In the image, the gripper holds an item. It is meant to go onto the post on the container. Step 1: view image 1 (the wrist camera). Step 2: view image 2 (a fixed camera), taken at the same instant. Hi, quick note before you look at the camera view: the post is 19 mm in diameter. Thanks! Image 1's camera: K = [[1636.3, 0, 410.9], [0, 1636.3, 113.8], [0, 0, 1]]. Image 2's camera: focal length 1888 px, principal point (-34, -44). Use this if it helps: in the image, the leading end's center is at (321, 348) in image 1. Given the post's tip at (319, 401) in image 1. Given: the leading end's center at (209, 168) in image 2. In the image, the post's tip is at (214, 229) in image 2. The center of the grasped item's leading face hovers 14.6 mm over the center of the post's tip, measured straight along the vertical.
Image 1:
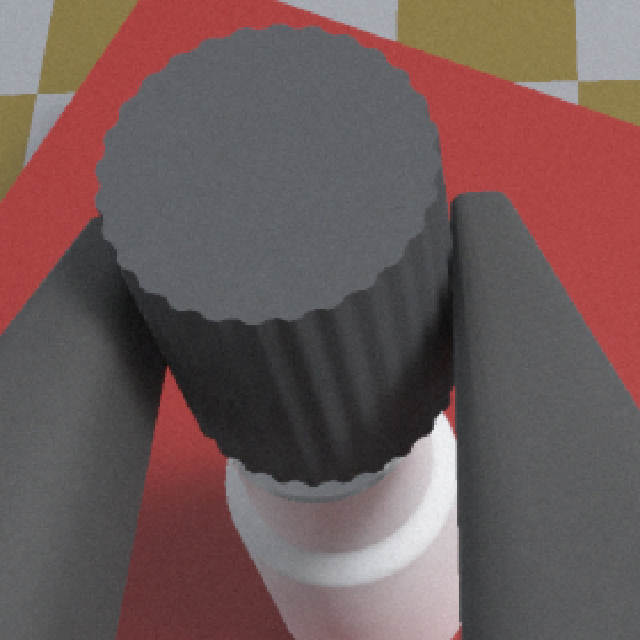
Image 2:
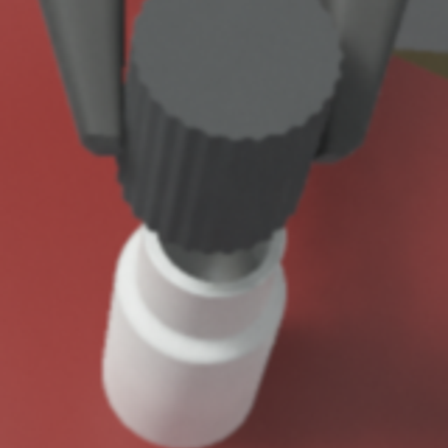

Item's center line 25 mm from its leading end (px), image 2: (231, 68)

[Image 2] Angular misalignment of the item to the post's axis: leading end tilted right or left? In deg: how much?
0°

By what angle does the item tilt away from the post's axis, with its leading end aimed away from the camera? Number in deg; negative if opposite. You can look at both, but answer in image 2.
0
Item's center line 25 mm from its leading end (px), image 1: (277, 200)
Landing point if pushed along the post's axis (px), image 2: (198, 219)
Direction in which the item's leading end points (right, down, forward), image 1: [0.08, 0.54, 0.84]
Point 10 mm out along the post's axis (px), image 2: (222, 195)

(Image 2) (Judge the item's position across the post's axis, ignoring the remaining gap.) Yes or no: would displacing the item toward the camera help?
Yes

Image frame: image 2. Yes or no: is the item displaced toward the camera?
No
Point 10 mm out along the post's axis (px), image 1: (305, 356)
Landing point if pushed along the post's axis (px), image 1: (341, 415)
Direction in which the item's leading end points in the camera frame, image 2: [0.00, 0.56, 0.83]
